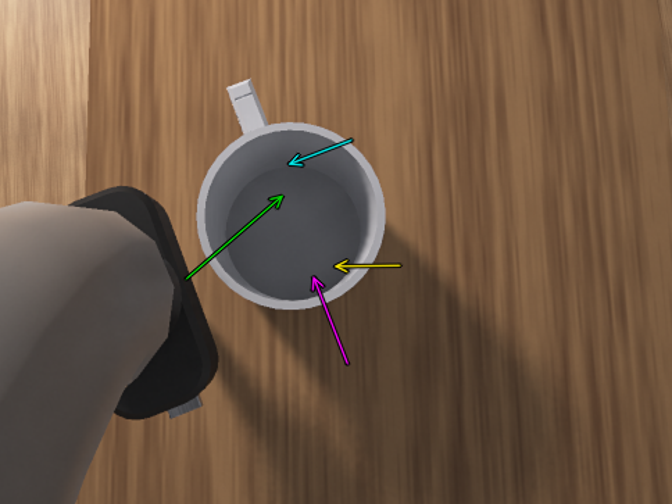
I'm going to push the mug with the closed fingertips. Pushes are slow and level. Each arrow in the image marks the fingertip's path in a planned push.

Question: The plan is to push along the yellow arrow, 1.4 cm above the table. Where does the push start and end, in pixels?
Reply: From (400, 265) to (336, 266)

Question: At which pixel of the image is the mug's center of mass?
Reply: (288, 215)

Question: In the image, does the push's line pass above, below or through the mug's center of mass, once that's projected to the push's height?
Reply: Below it

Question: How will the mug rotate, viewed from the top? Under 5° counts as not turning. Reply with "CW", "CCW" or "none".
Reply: CW
